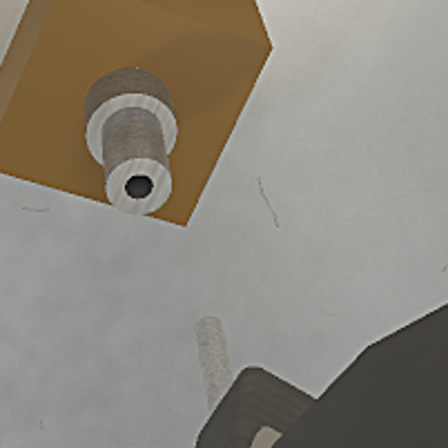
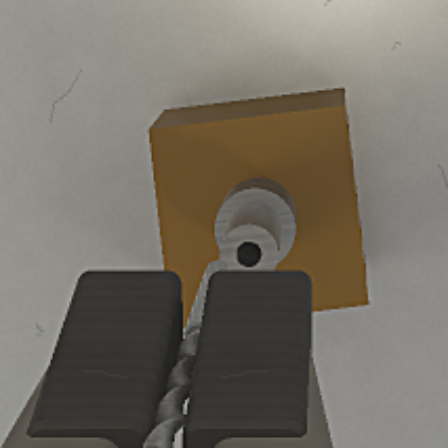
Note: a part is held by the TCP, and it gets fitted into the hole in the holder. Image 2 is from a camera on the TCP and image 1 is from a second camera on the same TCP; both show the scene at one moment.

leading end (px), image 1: [208, 326]
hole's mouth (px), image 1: [139, 186]
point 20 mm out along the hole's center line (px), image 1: [151, 273]
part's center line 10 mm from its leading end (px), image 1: [219, 382]
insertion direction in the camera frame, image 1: [-0.23, -0.36, 0.90]
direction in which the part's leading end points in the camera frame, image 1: [-0.23, -0.36, 0.90]
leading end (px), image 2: [218, 272]
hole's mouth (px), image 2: [248, 254]
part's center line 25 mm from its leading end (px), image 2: [196, 339]
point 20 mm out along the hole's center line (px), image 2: [238, 295]
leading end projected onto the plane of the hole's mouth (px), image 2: [236, 215]
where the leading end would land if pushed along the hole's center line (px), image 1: [182, 192]

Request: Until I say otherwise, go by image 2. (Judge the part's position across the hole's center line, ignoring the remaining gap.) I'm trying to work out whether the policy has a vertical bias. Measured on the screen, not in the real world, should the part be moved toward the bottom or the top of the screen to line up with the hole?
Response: Bottom

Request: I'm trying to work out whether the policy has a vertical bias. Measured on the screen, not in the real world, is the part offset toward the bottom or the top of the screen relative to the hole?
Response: Top
